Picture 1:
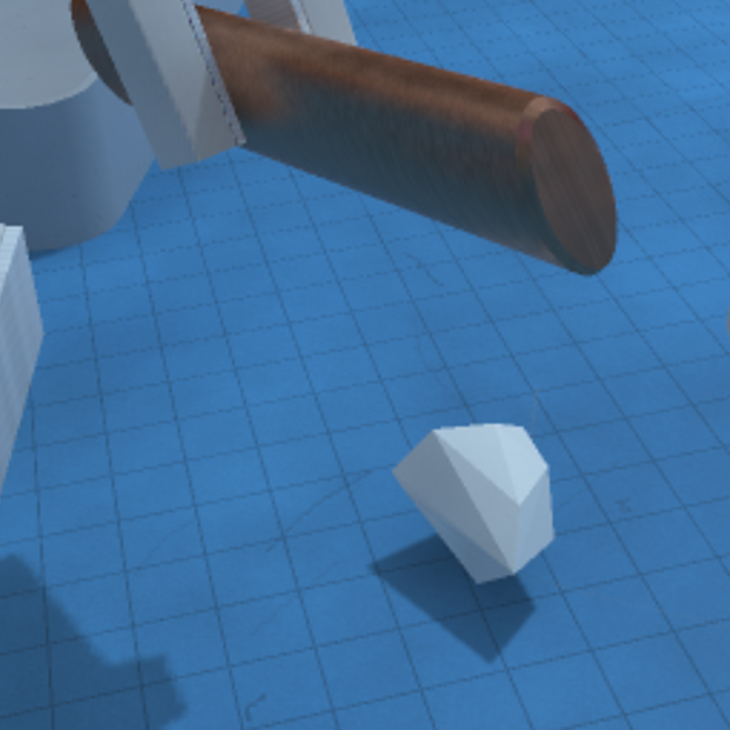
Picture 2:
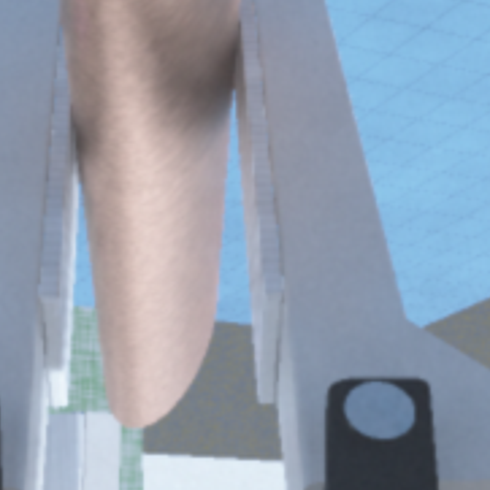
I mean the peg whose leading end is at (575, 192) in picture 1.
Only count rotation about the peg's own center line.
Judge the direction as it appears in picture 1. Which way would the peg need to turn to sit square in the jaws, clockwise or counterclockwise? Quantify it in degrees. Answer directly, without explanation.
Clockwise, 21 degrees

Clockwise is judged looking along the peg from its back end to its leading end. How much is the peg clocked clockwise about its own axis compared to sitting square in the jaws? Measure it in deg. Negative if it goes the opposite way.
21

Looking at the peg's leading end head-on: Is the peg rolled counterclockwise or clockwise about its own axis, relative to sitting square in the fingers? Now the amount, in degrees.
Counterclockwise, 21 degrees
